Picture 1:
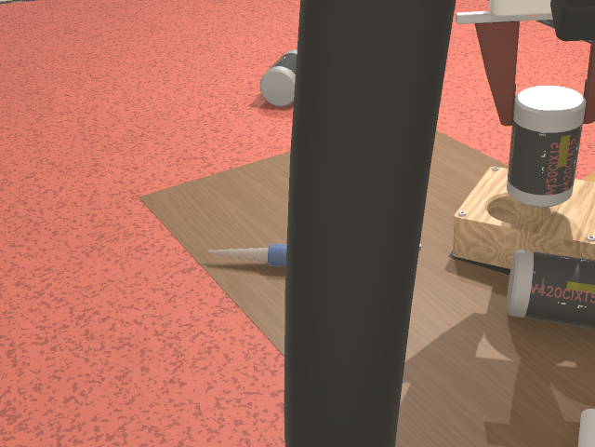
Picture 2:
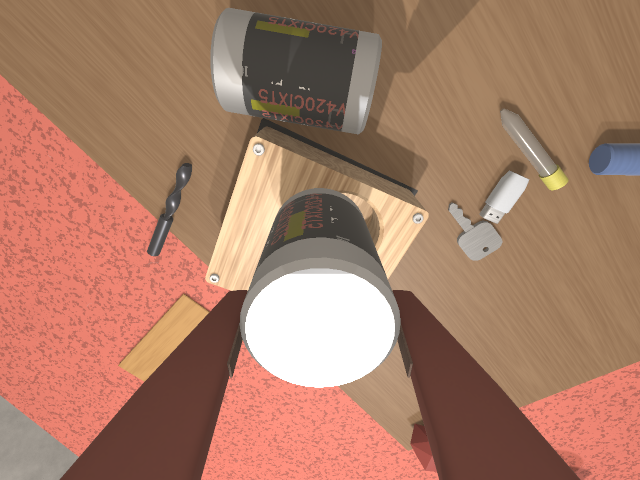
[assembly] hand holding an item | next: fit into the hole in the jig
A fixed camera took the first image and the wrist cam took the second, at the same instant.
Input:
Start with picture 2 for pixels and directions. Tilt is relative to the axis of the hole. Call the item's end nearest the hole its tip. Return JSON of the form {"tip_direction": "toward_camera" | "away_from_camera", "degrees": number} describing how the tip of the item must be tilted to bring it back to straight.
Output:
{"tip_direction": "toward_camera", "degrees": 4}
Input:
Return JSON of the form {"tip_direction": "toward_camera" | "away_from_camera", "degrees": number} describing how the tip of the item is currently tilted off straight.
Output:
{"tip_direction": "away_from_camera", "degrees": 4}
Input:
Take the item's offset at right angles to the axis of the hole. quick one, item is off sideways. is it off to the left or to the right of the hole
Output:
to the left
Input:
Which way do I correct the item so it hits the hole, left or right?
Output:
right
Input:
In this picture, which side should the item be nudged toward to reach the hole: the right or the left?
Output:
It should be nudged toward the right.
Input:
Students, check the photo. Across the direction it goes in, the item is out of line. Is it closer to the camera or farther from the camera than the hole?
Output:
Closer
